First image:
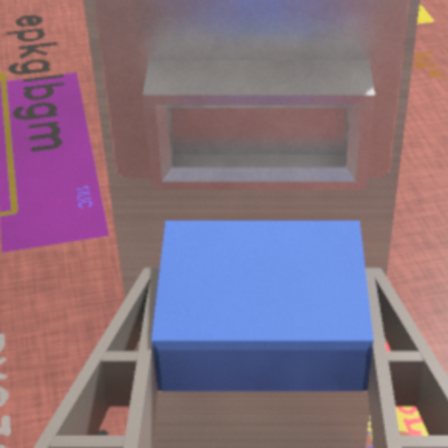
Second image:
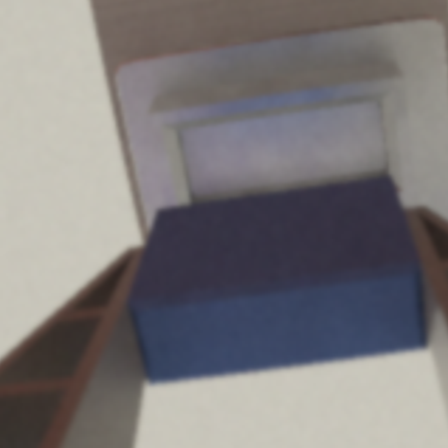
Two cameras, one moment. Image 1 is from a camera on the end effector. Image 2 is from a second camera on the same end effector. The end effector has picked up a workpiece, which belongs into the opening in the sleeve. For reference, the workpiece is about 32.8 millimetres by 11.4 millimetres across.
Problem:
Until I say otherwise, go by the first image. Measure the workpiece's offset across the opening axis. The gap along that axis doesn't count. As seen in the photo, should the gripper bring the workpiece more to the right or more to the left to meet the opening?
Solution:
It should bring it more to the left.

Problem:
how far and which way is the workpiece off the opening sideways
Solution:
0.7 mm right

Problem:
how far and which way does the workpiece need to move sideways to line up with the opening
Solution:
0.7 mm left
